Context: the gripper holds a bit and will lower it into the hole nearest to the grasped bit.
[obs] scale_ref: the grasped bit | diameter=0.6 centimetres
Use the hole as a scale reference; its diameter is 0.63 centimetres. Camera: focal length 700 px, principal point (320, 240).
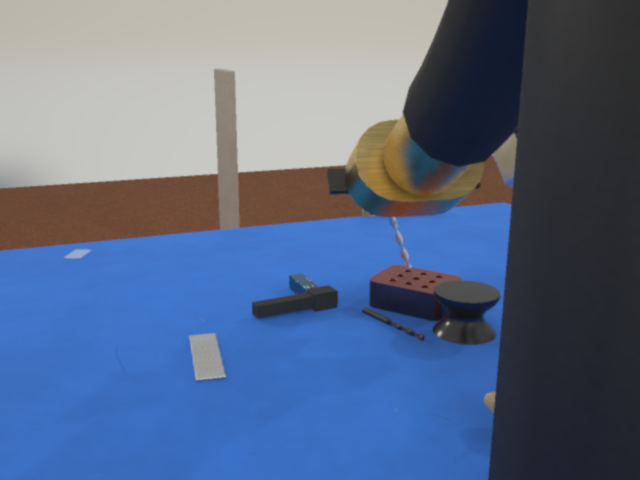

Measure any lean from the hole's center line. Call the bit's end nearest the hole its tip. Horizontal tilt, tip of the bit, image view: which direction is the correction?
Left
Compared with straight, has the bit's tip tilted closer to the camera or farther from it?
Farther from the camera.
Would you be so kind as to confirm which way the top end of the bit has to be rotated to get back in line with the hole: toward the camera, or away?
Away
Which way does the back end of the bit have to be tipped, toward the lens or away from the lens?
Away from the lens
